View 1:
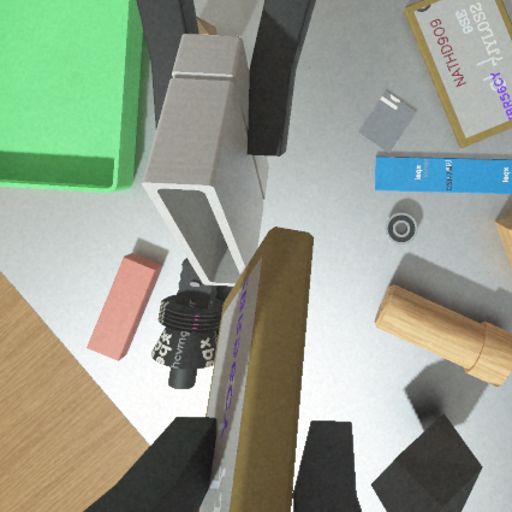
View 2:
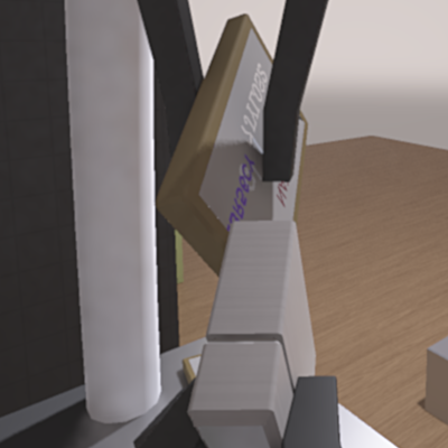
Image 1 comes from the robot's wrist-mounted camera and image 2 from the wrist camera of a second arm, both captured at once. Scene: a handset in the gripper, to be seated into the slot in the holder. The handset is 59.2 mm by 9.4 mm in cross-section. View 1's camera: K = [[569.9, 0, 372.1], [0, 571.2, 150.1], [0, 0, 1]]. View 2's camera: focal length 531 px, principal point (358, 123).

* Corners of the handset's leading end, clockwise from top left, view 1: (274, 226), (310, 232), (253, 303), (227, 300)
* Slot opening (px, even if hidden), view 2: (279, 299)
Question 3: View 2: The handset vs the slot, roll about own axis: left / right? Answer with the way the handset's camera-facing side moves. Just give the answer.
Left
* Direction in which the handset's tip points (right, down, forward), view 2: [0.00, 0.63, -0.78]
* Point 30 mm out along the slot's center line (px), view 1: (183, 369)
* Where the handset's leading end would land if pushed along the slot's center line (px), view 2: (221, 294)
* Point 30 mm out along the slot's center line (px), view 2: (290, 212)
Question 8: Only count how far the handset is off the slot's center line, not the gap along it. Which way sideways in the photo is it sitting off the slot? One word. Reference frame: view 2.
left
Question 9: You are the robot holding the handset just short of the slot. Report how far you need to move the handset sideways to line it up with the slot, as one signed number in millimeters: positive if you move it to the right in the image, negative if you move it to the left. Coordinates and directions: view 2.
+15.3 mm
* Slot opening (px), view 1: (207, 244)
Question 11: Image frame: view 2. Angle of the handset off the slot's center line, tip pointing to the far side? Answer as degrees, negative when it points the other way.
-0.8
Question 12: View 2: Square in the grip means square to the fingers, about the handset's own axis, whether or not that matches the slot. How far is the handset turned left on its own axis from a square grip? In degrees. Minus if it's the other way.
21.9
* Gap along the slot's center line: 7.4 mm
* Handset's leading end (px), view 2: (226, 270)
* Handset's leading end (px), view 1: (262, 271)
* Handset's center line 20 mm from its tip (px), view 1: (251, 357)
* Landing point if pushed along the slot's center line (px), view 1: (266, 243)
